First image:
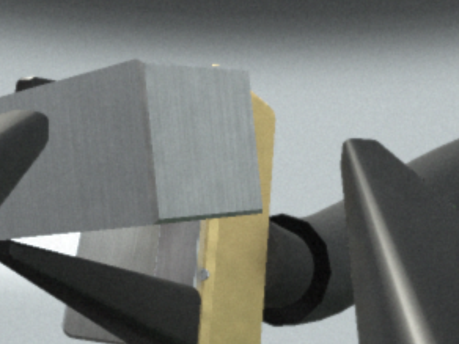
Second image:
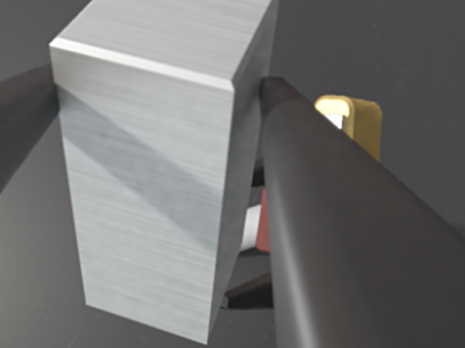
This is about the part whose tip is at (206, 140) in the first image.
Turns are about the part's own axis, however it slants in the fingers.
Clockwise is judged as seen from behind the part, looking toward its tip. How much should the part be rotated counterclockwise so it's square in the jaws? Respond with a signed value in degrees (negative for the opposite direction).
14

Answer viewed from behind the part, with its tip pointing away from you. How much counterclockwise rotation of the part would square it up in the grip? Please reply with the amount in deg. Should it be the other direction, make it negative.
14

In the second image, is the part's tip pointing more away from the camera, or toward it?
Away
